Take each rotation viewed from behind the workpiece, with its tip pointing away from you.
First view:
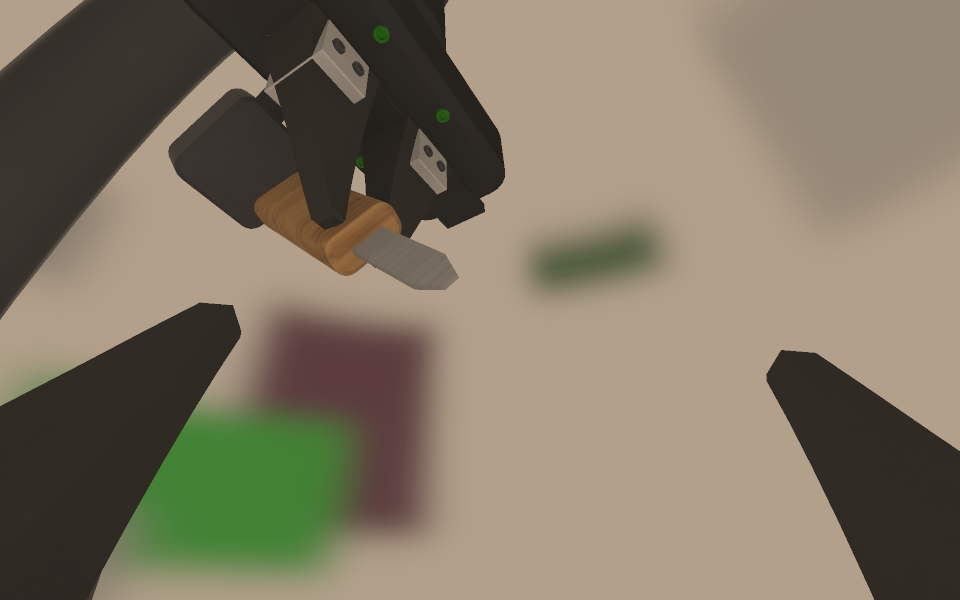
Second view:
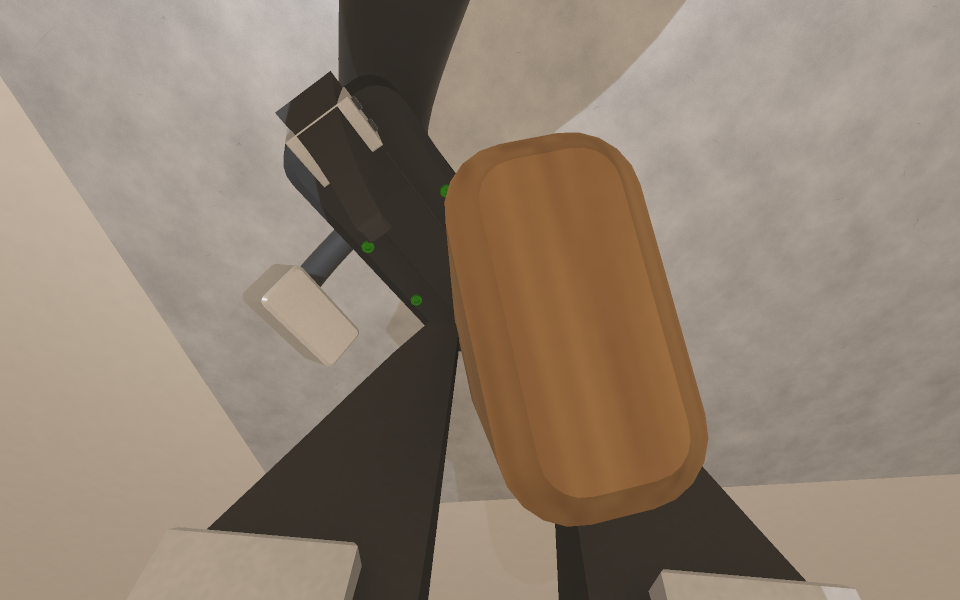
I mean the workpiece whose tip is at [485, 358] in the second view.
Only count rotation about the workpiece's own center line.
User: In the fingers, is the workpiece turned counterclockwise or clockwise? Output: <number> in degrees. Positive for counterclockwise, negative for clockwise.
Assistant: 17
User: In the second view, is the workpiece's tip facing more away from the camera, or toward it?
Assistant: Away
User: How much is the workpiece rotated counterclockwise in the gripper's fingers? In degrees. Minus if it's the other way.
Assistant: 17
